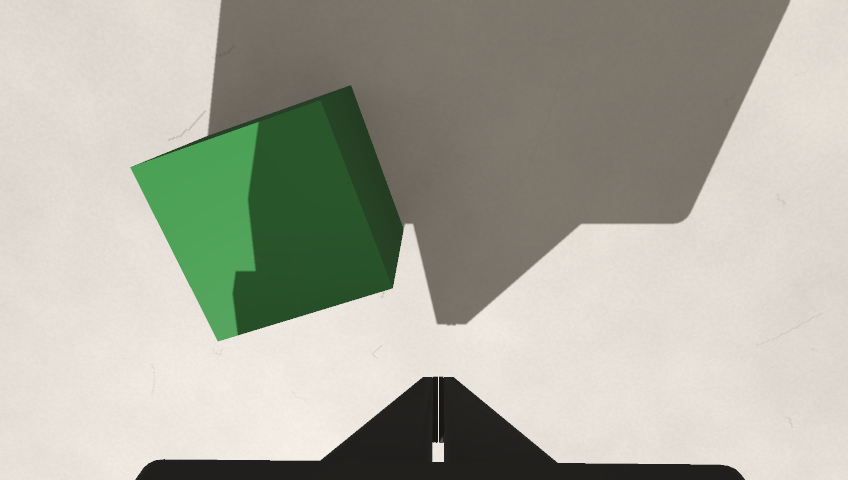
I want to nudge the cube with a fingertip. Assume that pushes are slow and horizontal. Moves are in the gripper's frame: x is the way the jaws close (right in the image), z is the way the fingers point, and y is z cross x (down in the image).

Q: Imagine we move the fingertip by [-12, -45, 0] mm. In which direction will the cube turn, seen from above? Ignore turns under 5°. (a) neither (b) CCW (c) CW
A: b

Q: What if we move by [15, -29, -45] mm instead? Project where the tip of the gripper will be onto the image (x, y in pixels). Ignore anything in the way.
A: [538, 386]
